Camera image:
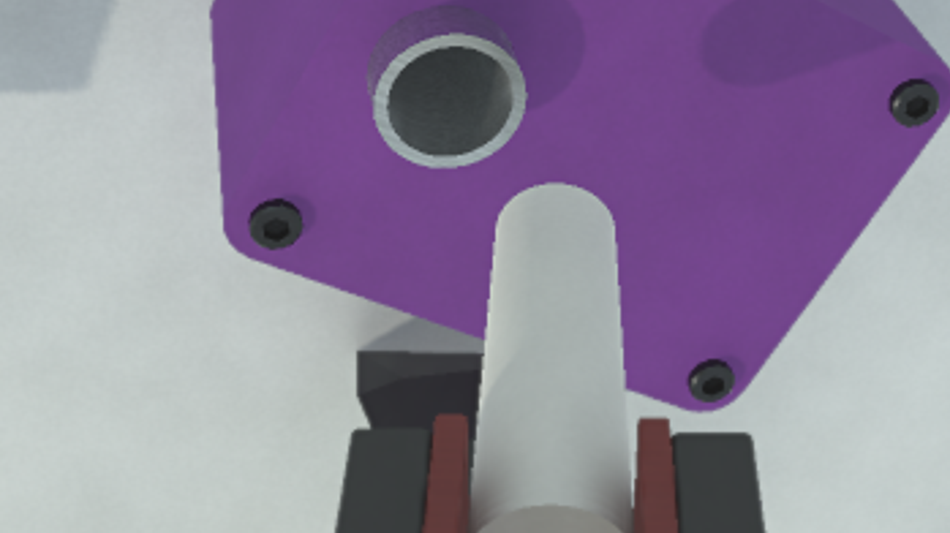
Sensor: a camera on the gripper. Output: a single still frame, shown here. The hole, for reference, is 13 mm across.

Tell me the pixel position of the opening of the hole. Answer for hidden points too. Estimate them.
(450, 102)
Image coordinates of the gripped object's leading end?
(555, 233)
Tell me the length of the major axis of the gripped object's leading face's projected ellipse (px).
119 px
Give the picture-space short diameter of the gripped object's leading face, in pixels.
97 px
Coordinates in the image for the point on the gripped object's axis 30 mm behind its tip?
(552, 445)
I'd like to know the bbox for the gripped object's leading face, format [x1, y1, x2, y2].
[496, 183, 614, 281]
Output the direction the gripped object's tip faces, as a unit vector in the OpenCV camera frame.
[-0.01, -0.51, 0.86]
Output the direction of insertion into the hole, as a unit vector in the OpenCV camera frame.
[-0.22, -0.50, 0.84]
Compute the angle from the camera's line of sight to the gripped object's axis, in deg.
35.0°
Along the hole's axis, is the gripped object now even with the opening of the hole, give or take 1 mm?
no
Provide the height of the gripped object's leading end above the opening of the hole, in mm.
15.9 mm
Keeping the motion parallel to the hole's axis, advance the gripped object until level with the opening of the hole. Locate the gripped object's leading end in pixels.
(525, 148)
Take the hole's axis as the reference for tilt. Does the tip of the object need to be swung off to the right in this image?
No.
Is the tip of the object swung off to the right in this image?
Yes.
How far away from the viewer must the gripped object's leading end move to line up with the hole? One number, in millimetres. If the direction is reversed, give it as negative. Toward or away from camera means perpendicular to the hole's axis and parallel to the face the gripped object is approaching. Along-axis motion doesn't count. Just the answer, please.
-8.1
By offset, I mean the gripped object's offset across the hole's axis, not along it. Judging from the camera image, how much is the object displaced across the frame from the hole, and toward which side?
5.8 mm toward the right
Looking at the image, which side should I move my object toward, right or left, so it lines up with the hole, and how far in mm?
Left, 5.8 mm
